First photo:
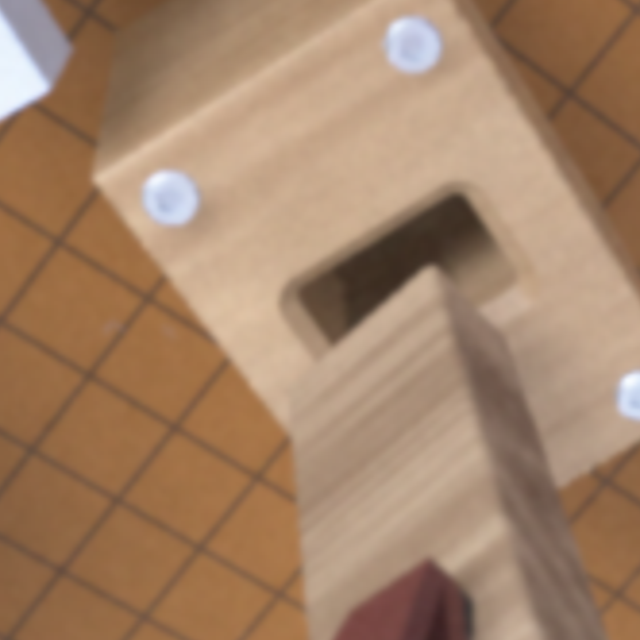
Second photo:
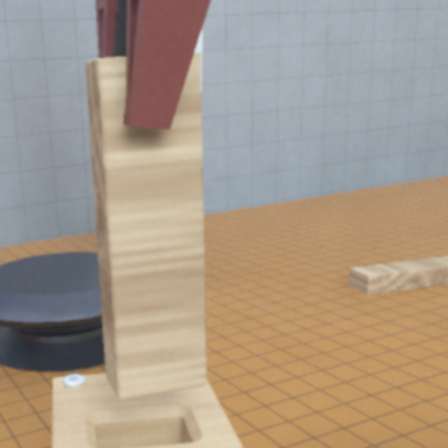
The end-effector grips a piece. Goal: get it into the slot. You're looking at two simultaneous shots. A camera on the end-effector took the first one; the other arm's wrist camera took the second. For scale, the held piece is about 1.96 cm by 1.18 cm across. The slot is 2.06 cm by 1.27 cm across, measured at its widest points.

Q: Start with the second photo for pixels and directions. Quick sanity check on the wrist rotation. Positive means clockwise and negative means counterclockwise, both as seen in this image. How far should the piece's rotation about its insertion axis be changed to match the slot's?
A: 10°
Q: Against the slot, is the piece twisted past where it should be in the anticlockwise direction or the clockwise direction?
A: anticlockwise
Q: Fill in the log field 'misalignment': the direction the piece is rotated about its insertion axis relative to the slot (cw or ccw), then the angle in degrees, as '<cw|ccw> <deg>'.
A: ccw 10
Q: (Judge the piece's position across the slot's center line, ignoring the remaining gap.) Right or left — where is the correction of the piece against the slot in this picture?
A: Left
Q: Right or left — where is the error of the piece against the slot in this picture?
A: Right
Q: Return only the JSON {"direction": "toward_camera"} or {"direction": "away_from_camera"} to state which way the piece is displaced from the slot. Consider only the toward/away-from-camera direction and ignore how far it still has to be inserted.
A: {"direction": "away_from_camera"}
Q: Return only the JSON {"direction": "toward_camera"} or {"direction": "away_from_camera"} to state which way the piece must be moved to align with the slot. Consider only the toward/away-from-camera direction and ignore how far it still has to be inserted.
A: {"direction": "toward_camera"}
